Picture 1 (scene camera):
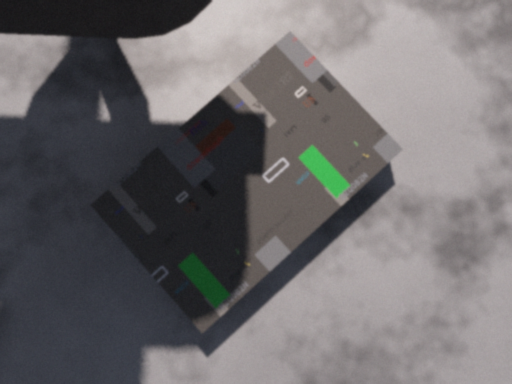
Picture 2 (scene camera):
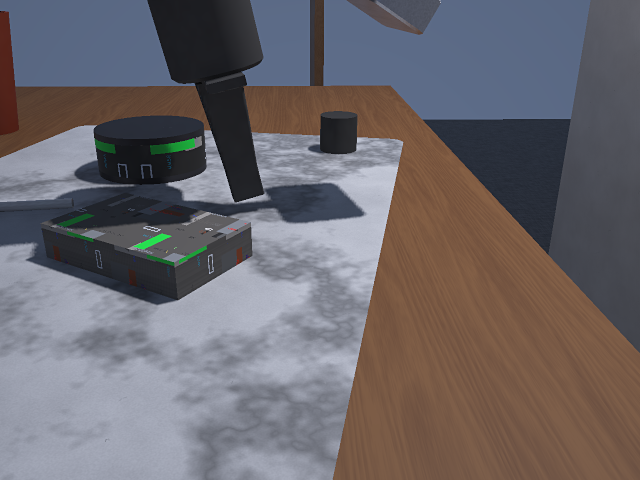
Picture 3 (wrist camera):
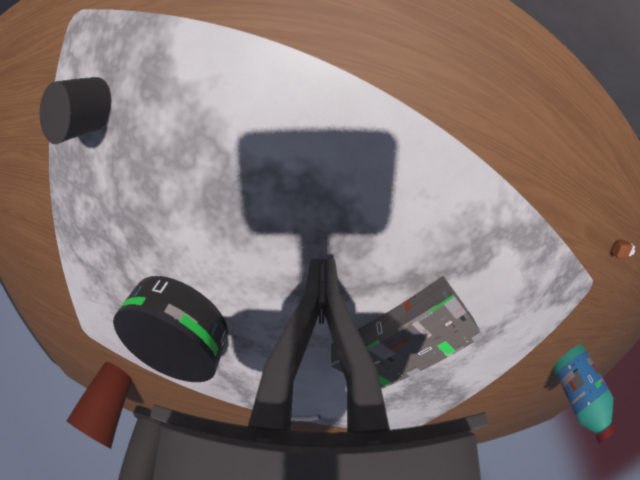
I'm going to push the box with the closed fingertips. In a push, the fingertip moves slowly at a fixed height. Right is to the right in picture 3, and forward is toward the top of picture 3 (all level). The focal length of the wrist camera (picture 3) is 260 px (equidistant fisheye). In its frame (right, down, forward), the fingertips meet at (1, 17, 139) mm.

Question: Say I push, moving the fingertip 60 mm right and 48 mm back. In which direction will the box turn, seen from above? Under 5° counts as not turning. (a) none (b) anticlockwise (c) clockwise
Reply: c
